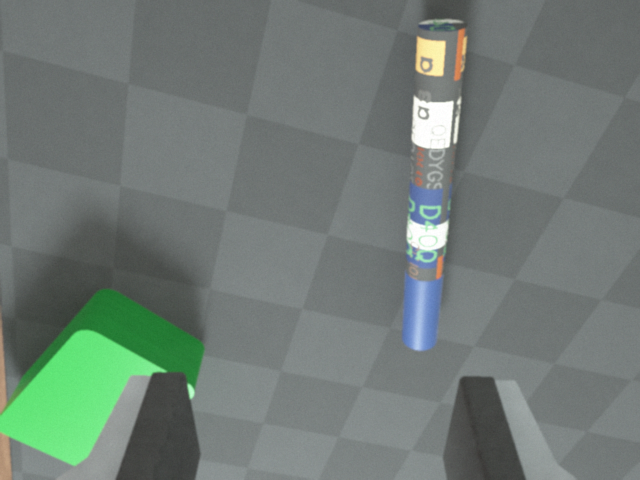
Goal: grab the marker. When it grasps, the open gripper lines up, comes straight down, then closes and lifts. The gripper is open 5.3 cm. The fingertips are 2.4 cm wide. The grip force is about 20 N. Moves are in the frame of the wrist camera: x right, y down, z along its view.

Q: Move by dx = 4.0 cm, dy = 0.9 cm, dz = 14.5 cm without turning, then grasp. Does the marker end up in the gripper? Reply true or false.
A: true

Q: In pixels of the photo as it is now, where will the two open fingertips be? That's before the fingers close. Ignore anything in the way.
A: (349, 336) and (463, 338)

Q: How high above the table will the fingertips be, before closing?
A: 0.8 cm
